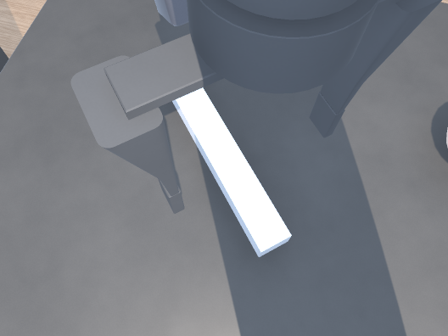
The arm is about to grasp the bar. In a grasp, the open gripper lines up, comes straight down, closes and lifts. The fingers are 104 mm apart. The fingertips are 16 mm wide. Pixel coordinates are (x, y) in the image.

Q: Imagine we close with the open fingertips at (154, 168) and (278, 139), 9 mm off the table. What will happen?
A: It's held firmly, and lifts cleanly.
